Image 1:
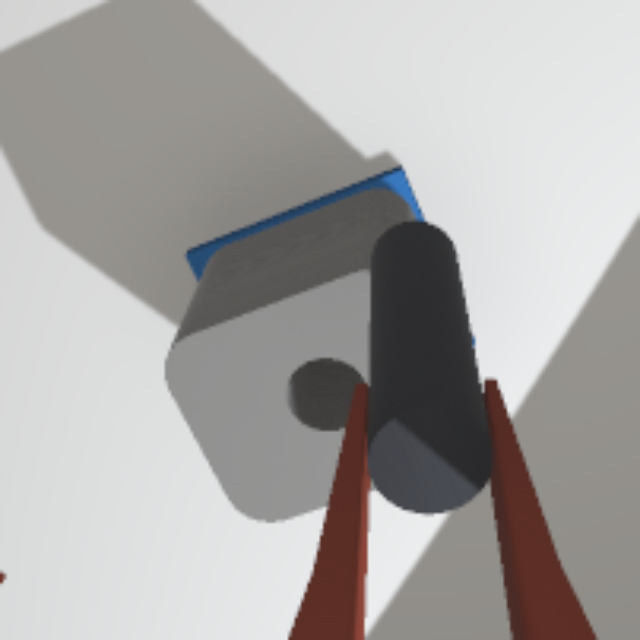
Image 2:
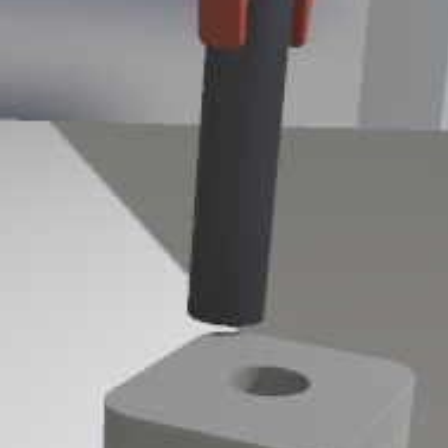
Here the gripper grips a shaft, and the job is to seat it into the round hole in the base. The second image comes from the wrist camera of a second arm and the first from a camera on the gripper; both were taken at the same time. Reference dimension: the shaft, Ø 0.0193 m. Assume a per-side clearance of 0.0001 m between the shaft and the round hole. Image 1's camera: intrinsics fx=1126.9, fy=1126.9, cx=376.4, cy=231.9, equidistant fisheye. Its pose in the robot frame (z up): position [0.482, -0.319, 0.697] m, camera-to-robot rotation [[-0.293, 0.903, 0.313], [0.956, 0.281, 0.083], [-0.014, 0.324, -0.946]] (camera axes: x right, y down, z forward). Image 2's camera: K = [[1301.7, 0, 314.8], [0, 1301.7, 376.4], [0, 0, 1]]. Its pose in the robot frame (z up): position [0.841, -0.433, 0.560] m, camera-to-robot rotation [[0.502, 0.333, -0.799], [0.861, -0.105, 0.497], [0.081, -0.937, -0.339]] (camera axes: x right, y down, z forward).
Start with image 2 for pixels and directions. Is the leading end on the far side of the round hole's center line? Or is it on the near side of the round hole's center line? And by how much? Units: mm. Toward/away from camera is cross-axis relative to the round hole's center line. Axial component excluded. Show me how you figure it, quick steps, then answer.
Image 2: leading end at [225, 314], round hole at [266, 380]
Image 1: leading end at [414, 261], round hole at [326, 395]
Let g be the gap along the axis, d the offset away from image 2's camera, and s the offset to the right in image 2
s ≈ -10.8 mm
In image 2 it looks 15.8 mm out along the axis: 0.94 g + 0.34 d + 0.01 s = 15.8
In image 1 it looks -31.7 mm out along the axis: 0.46 g - 0.69 d + 0.55 s = -31.7
Solving: g = 2.8 mm, d = 39.2 mm
Answer: 39.2 mm to the far side
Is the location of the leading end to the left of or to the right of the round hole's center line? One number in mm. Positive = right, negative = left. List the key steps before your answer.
Leading end at [225, 314], round hole at [266, 380]
Gap along the axis ≈ 2.6 mm
Pushed straight in, it lands at [224, 324]
Its miss has a component of 45.5 px left
Scale that way ≈ 4.23 px/mm
Offset = 45.5 / 4.23 = 10.8 mm
Answer: -10.8
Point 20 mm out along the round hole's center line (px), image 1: [322, 436]
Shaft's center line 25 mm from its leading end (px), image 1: [417, 306]
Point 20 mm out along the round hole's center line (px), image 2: [273, 294]
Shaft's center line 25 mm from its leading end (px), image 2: [233, 216]
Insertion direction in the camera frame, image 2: [-0.08, 0.94, 0.34]
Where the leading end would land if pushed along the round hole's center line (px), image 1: [414, 257]
